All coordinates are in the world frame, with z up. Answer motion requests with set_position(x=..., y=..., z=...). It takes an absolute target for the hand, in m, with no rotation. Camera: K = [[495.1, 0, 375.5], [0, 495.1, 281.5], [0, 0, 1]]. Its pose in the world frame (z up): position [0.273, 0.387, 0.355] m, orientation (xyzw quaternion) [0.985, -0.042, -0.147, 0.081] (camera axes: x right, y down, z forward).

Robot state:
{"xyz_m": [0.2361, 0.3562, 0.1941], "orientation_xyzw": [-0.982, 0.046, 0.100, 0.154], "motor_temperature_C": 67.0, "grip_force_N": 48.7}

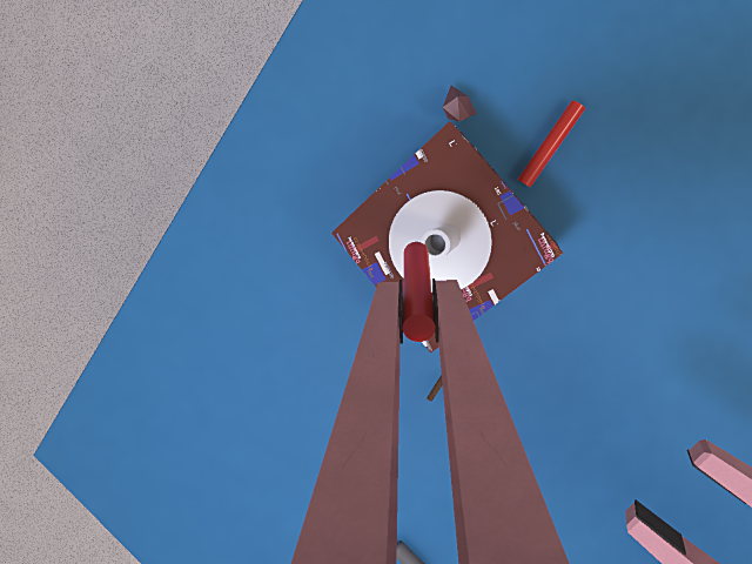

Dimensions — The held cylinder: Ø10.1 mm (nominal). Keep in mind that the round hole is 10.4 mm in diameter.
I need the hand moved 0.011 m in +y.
set_position(x=0.2361, y=0.3672, z=0.1941)

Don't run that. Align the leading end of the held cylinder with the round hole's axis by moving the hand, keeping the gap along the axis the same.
set_position(x=0.2360, y=0.3550, z=0.1941)
